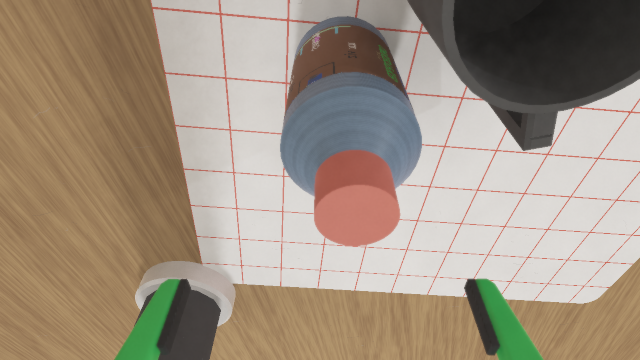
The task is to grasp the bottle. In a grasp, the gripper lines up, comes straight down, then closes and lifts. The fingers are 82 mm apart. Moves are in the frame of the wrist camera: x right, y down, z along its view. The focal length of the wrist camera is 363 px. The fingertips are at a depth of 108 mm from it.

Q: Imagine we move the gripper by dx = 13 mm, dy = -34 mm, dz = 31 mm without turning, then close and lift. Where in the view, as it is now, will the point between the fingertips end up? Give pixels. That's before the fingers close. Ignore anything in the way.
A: (359, 171)

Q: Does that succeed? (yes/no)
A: yes

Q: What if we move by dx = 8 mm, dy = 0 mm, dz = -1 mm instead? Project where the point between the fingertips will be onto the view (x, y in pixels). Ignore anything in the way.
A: (353, 283)

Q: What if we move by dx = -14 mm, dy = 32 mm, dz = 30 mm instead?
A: (288, 343)

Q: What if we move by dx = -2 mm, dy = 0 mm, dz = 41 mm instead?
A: (319, 254)

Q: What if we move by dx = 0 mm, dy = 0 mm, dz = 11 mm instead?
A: (326, 272)
